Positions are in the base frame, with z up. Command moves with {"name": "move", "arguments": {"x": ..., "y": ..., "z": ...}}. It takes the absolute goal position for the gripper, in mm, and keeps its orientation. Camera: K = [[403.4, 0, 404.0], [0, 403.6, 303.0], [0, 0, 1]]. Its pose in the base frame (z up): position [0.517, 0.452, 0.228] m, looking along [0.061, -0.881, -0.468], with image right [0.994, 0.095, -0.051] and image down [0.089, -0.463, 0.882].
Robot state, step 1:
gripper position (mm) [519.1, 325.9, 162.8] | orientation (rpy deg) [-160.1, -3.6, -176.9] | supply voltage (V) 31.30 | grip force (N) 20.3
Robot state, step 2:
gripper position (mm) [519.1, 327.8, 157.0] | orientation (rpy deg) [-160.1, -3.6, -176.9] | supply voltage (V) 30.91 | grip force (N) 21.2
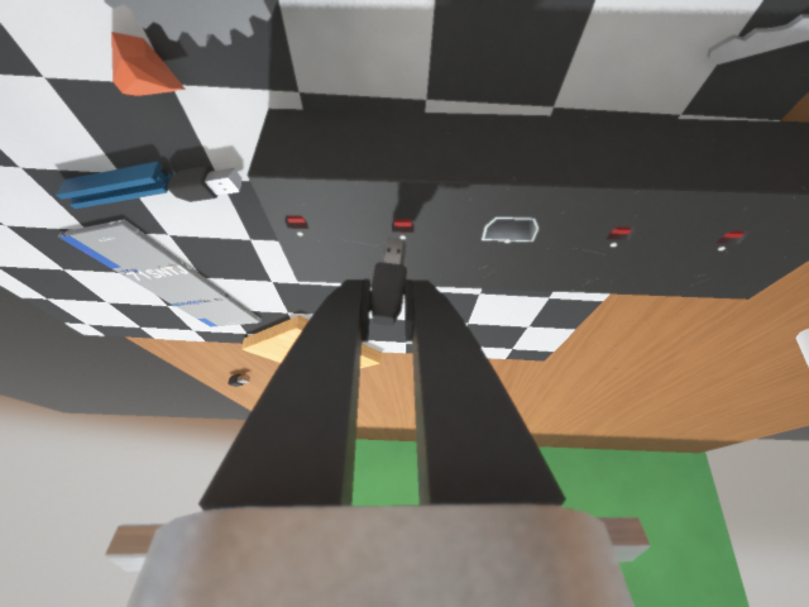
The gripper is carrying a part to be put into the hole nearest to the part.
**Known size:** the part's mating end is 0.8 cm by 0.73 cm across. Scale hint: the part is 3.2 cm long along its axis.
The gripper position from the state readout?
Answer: [519.1, 327.8, 157.0]
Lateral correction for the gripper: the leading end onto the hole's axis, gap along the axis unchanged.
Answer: {"name": "move", "arguments": {"x": 521.2, "y": 329.2, "z": 157.0}}
